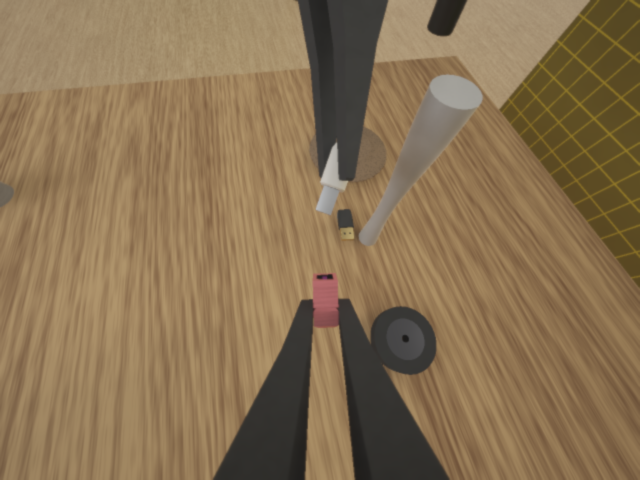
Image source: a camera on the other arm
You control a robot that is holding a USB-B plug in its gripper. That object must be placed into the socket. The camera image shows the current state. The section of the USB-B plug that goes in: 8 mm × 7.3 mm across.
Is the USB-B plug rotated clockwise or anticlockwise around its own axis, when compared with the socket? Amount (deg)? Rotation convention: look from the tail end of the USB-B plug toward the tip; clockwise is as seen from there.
Unclear from this view: probably between 24 degrees clockwise and 4 degrees anticlockwise. A closer look or another angle would help.

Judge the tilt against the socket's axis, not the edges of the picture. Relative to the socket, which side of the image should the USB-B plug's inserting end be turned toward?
Right

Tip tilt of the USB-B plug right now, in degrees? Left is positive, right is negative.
+21°
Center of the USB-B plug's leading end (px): (323, 212)
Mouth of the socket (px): (324, 276)
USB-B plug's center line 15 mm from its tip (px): (334, 181)
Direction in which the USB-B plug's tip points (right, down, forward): [-0.34, 0.93, 0.13]
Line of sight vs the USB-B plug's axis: 89 degrees
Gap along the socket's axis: 31 mm
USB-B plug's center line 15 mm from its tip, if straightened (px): (322, 179)
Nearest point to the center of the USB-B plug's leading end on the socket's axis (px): (323, 212)
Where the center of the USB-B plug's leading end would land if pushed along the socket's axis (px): (324, 276)
